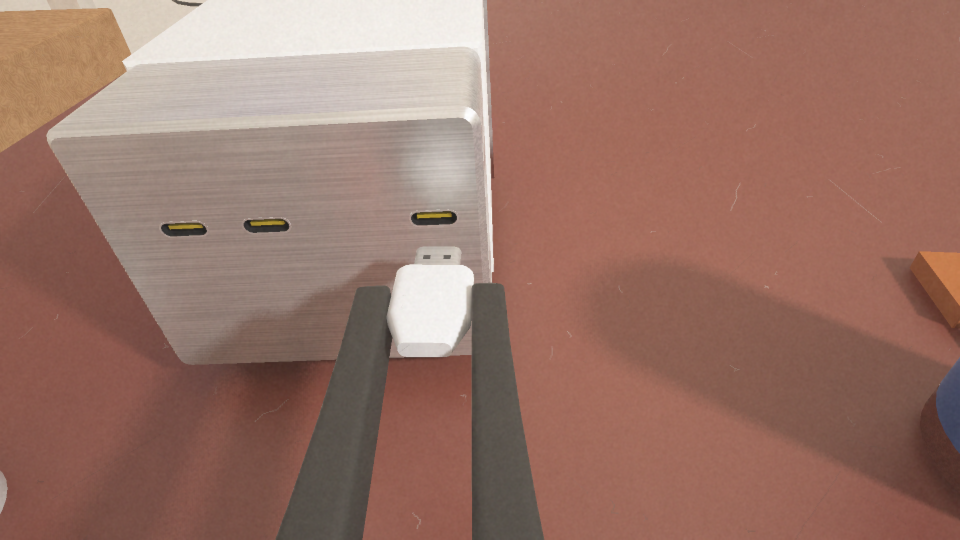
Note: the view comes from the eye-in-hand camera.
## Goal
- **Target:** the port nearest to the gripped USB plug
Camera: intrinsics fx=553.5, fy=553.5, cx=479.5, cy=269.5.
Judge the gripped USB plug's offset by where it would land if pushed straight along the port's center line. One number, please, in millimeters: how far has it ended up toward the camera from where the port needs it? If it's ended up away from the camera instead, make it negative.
-2 mm

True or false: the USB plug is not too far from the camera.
False

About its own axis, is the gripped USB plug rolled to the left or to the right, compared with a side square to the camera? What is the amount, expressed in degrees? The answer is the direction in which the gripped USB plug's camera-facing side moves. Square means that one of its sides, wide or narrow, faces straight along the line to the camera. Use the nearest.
Left, 10.7°

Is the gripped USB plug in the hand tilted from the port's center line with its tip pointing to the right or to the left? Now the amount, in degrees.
Right, 1.9°

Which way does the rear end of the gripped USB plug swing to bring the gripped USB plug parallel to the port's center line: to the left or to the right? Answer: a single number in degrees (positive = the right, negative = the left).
1.9

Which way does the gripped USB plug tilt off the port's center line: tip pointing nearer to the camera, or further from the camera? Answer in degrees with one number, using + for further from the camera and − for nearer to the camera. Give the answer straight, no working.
0.5

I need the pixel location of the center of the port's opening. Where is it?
(434, 218)

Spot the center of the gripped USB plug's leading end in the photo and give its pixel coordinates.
(439, 251)

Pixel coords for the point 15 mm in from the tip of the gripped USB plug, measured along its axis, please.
(430, 306)

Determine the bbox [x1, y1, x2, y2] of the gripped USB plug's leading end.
[416, 245, 461, 256]

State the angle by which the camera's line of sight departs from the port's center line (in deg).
35.0°

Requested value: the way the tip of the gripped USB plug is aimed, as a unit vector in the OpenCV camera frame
[0.03, -0.63, 0.77]

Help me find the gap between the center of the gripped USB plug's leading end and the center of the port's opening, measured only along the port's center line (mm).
7 mm

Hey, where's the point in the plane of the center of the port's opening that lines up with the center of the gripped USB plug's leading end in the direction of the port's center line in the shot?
(441, 228)
